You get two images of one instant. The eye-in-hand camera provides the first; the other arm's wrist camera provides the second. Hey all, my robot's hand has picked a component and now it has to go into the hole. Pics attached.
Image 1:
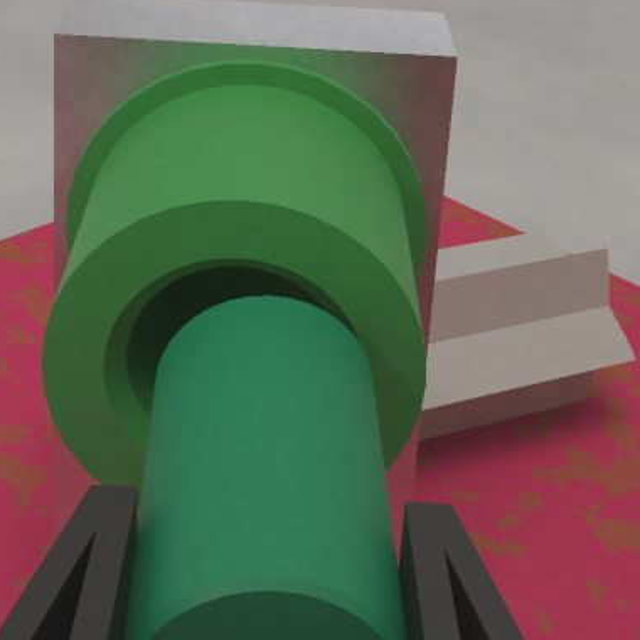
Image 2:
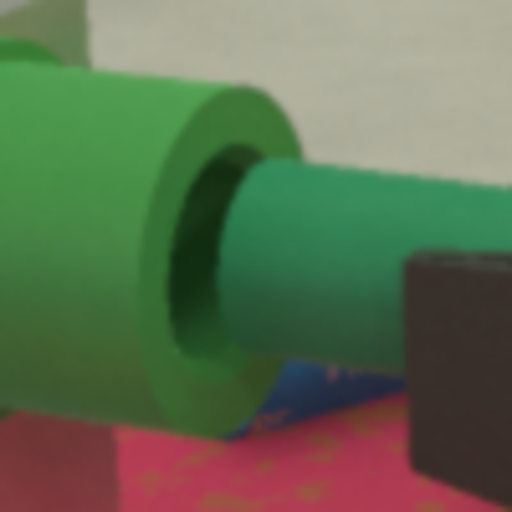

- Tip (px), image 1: [263, 390]
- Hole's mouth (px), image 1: [233, 374]
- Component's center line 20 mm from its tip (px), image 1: [264, 594]
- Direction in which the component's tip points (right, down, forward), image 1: [-0.02, -0.33, 0.94]
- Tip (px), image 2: [264, 255]
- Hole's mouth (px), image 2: [228, 263]
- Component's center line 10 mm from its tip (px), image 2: [374, 271]
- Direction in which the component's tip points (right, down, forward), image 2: [-0.89, -0.12, 0.44]
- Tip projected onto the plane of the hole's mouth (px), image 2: [242, 253]
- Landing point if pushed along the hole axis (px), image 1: [264, 374]

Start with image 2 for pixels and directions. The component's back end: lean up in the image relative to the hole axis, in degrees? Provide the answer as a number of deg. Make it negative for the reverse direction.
0

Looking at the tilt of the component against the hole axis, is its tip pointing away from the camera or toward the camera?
Toward

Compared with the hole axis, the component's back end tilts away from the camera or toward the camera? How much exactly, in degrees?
Away, 2 degrees

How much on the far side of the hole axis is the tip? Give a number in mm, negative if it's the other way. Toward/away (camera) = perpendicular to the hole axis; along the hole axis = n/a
2.1

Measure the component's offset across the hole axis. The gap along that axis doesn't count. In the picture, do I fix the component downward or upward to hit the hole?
Fix it downward in the picture.

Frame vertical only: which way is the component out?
Toward the top

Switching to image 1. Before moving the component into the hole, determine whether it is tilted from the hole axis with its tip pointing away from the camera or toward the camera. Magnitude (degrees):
Toward, 1 degree
